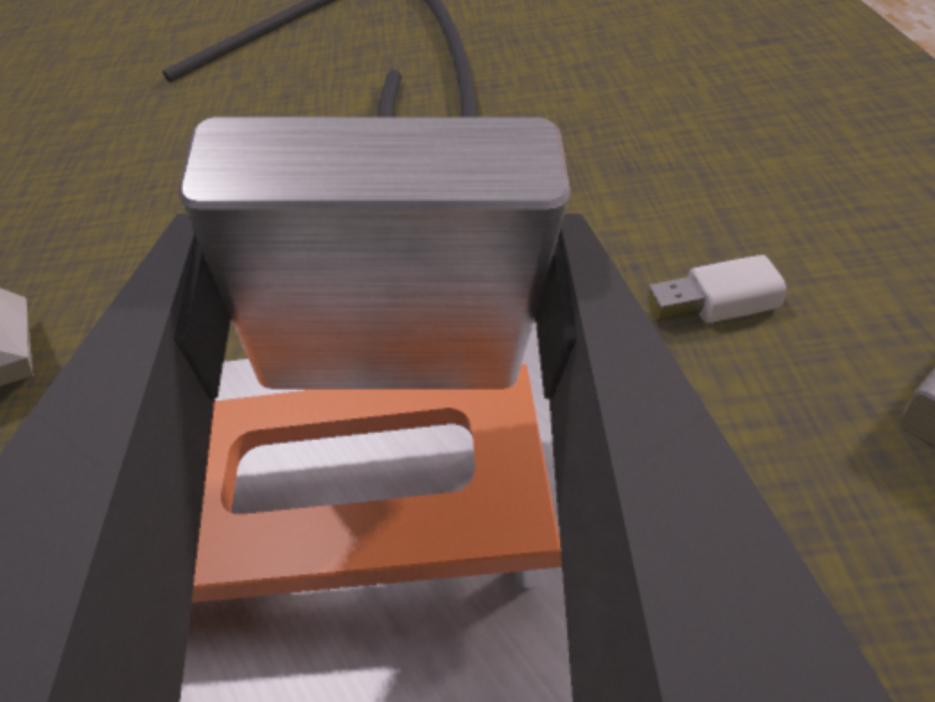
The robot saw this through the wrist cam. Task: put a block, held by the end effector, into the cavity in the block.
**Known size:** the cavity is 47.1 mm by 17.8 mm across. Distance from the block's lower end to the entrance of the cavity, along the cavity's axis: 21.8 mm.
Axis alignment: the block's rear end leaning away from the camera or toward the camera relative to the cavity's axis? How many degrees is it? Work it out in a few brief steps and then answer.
If it were straight, the block would be seen about 41° from end-on
It's seen about 27° from end-on
Its rear end leans 41 - 27 = 14° toward the camera, so its leading end points away from the camera
Answer: Toward, 14 deg
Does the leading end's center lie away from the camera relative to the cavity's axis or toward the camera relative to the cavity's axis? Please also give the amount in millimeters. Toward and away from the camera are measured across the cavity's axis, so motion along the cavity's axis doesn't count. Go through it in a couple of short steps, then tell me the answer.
Leading end at (388, 353), cavity at (347, 459)
Gap along the axis ≈ 21.8 mm
Pushed straight in, it lands at (408, 425)
Its miss has a component of 10.4 px away from the camera
Scale that way ≈ 4.48 px/mm
Offset = 10.4 / 4.48 = 2.3 mm
Answer: Away, 2.3 mm
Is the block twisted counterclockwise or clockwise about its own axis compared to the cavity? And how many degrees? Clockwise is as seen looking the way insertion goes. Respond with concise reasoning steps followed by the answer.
Across its leading end, its midline runs from (264, 353) to (511, 353)
Matched to the cavity, that would run from (263, 358) to (511, 347)
So it's rolled about 3° clockwise
Answer: Clockwise, 3 deg
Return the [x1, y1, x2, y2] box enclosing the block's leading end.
[259, 320, 514, 387]
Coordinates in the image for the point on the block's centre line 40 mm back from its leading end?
(378, 201)
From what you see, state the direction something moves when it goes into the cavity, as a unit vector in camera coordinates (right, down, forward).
[0.15, 0.71, 0.69]
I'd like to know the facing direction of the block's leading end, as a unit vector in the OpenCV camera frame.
[0.00, 0.56, 0.83]
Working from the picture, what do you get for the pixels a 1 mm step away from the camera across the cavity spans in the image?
4.6
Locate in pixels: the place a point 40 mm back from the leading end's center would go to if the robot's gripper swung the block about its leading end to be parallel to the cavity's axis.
(333, 158)
